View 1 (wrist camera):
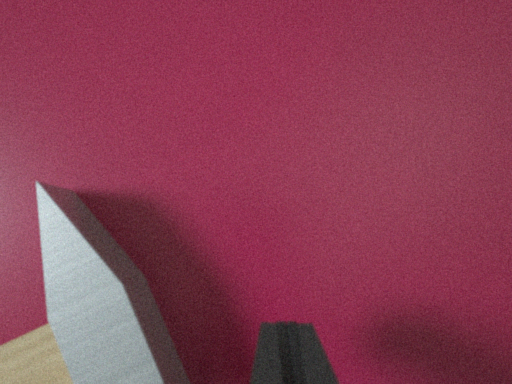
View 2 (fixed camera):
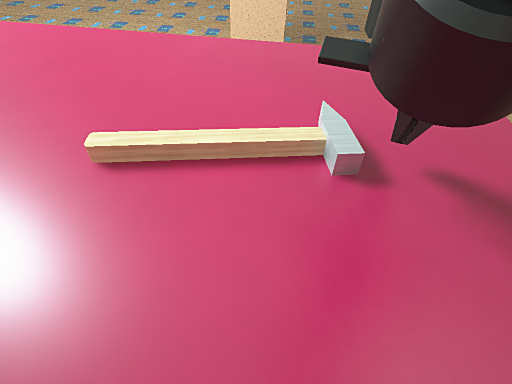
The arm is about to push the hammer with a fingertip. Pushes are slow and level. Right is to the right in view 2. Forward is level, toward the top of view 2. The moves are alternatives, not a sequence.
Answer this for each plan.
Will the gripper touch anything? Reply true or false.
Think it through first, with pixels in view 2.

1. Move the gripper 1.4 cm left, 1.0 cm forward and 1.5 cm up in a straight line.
Path of the gripper's tip: (400, 135) to (384, 110)
Height above the table: 2.4 cm to 3.9 cm
Nothing is in the way.
Answer: false

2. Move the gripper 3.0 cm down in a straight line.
Path of the gripper's tip: (400, 135) to (386, 166)
Height above the table: 2.4 cm to -0.6 cm
After 2.2 cm, a finger hits the table at (391, 166).
Answer: true

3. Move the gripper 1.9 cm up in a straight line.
Path of the gripper's tip: (400, 135) to (410, 112)
Height above the table: 2.4 cm to 4.4 cm
Nothing is in the way.
Answer: false

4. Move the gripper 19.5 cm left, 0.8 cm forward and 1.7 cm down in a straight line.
Path of the gripper's tip: (400, 135) to (148, 140)
Height above the table: 2.4 cm to 0.8 cm
After 2.4 cm, a finger hits the hammer at (358, 141).
Answer: true

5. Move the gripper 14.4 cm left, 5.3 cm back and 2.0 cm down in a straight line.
Path of the gripper's tip: (400, 135) to (204, 198)
Height above the table: 2.4 cm to 0.5 cm
After 2.4 cm, a finger hits the hammer at (362, 149).
Answer: true
